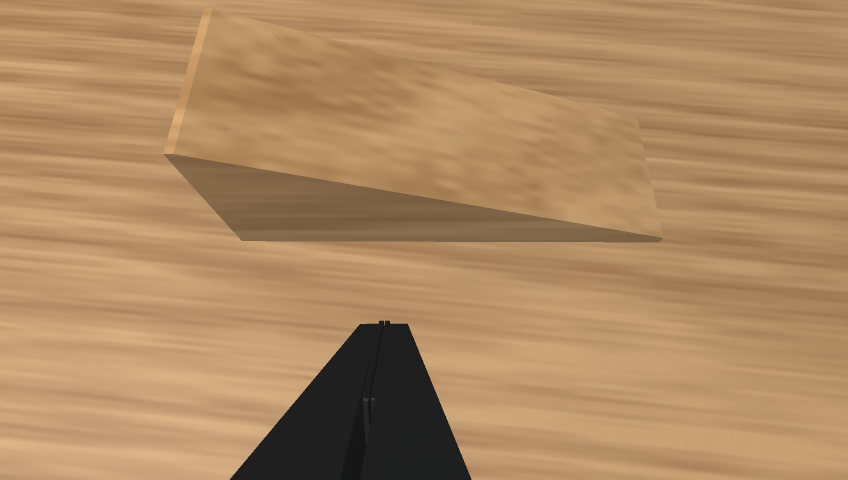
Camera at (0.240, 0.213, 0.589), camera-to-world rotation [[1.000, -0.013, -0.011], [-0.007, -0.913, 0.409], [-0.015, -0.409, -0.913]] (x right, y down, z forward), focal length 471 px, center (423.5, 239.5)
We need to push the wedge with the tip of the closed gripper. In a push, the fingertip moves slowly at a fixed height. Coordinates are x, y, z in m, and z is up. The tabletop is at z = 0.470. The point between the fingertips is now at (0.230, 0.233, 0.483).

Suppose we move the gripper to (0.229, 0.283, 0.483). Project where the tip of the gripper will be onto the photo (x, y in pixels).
(389, 162)

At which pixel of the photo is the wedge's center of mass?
(386, 150)

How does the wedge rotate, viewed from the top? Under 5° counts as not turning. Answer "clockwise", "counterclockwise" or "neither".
neither

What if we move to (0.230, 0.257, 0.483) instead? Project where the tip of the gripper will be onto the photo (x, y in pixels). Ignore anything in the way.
(388, 252)
